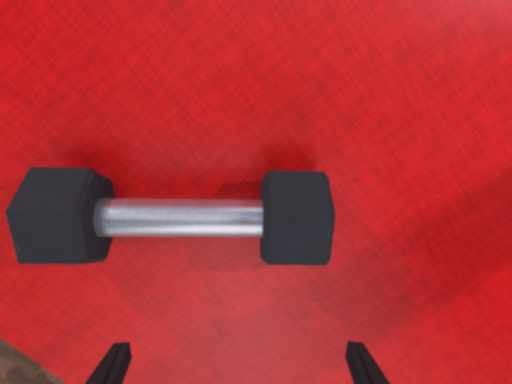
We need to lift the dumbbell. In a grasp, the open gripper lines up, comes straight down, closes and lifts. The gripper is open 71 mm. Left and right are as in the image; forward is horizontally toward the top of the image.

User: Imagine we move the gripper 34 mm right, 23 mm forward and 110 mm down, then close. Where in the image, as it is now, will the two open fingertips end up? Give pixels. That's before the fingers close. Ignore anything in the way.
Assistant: (238, 176) and (354, 178)

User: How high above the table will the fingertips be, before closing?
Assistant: 27 mm

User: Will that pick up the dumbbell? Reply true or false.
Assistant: false
